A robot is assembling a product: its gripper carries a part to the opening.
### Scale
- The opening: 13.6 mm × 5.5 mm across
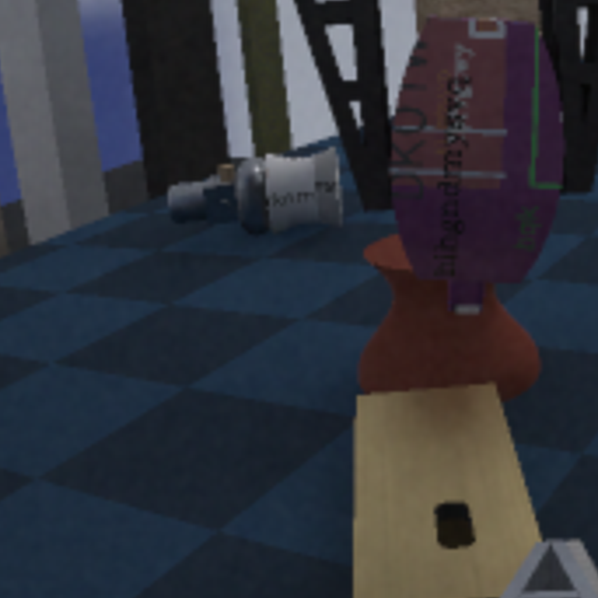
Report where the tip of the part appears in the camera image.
(465, 301)
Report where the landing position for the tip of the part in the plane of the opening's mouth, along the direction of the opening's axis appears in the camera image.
(474, 459)
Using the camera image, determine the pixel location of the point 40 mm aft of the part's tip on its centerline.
(477, 48)
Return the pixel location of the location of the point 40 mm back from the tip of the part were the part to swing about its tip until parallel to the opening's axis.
(447, 48)
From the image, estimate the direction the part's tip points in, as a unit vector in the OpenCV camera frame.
[-0.03, 0.94, 0.35]
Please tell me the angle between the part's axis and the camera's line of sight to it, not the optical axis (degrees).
73.0°
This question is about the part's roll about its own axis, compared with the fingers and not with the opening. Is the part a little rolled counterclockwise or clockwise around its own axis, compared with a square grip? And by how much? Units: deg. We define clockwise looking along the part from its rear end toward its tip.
clockwise, 7.0°
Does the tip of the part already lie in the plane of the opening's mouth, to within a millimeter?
no
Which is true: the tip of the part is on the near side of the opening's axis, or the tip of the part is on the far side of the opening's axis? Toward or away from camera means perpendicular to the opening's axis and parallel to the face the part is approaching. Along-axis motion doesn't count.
far side
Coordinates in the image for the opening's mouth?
(454, 524)
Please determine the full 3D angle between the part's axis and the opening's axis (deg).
6.8°
